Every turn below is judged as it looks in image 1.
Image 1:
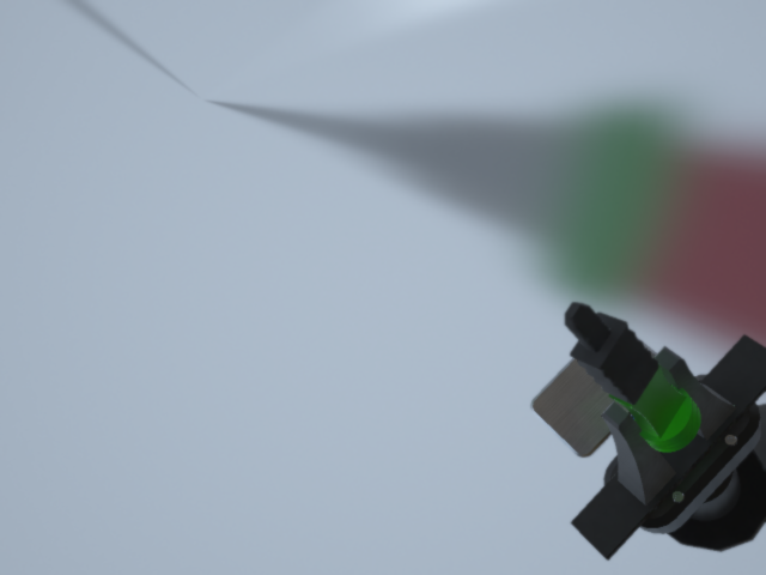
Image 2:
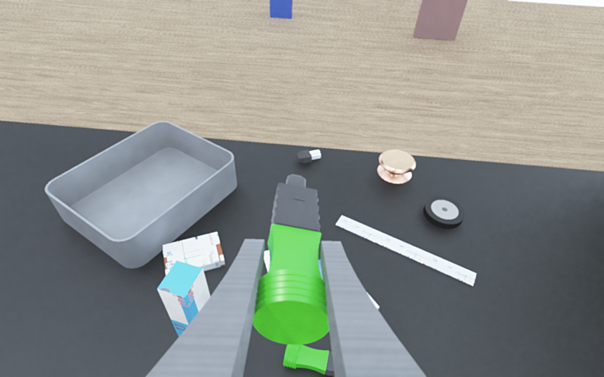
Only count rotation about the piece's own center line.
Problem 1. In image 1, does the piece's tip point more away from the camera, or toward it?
Toward
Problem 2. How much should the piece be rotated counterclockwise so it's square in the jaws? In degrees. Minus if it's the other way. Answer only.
-11
